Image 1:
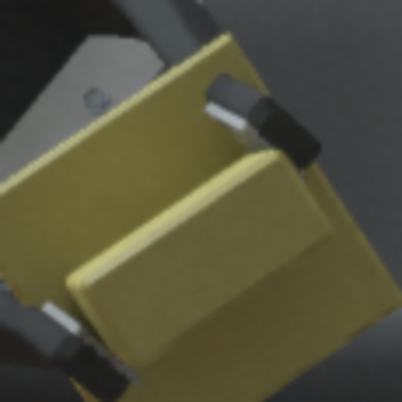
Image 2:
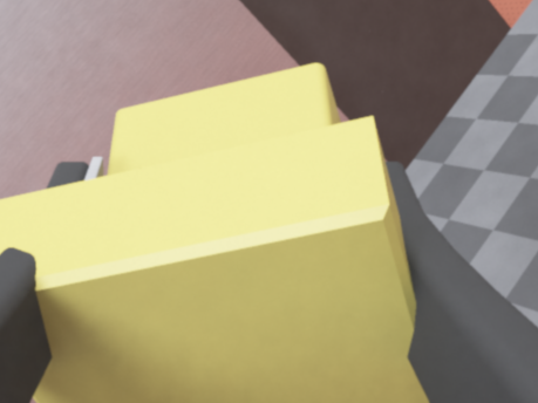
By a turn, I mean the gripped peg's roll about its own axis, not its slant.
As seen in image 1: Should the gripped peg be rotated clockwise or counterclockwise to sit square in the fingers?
Counterclockwise
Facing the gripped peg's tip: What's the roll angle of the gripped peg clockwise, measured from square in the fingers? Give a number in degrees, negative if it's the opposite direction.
17
